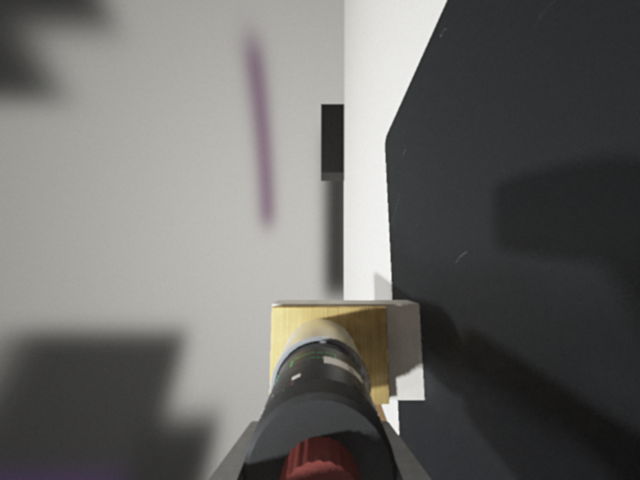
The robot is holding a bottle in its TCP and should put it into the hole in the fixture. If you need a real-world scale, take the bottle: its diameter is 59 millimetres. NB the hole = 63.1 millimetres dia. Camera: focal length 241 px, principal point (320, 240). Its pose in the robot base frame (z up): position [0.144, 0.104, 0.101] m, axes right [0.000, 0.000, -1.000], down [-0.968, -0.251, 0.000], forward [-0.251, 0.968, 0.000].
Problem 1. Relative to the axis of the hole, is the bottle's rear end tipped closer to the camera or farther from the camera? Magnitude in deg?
0 degrees
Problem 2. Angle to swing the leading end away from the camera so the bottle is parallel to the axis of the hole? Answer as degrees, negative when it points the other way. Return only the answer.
0
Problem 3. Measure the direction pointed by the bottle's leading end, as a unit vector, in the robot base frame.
[-0.38, 0.93, 0.00]
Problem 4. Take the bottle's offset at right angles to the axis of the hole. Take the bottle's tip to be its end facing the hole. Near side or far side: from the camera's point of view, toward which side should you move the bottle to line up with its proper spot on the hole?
Far side
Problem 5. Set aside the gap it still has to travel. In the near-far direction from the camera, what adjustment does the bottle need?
Move it farther from the camera.
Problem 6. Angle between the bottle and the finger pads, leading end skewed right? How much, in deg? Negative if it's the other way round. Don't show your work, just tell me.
0
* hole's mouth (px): (320, 389)
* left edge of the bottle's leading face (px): (279, 388)
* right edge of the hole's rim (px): (366, 389)
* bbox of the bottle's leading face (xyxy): [279, 345, 360, 432]
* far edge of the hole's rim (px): (320, 440)
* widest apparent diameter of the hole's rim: 100 px
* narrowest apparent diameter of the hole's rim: 92 px
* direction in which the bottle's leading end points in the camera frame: [0.00, 0.14, 0.99]
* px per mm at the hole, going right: 1.5
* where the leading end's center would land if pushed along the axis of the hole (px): (320, 386)
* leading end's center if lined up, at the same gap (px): (320, 390)
